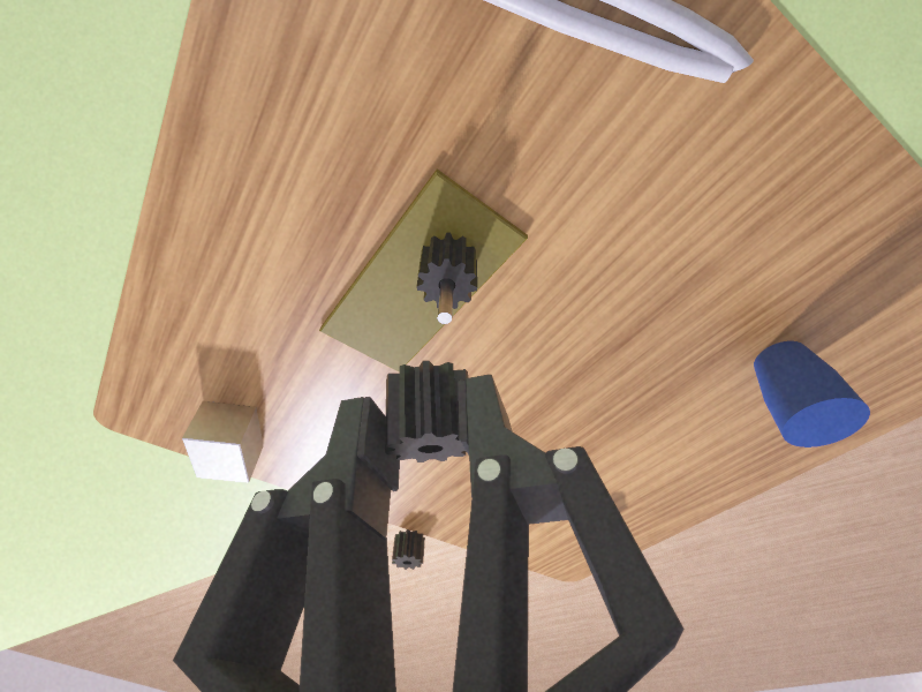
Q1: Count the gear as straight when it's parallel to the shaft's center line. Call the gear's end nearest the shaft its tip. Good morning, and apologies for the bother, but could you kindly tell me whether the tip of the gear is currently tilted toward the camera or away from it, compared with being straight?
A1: Toward
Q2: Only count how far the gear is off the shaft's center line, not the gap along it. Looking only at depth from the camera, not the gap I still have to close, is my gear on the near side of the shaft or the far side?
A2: It's on the near side.
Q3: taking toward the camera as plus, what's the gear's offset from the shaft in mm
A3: +9 mm
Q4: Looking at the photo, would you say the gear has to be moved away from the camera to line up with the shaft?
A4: Yes
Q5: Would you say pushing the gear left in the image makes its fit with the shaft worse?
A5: Yes
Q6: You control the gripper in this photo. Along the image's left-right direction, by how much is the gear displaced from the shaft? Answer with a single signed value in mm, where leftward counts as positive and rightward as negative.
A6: +4 mm
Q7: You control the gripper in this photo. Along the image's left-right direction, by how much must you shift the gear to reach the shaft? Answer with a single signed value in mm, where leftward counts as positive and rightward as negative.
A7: -4 mm
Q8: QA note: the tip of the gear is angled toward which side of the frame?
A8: Left
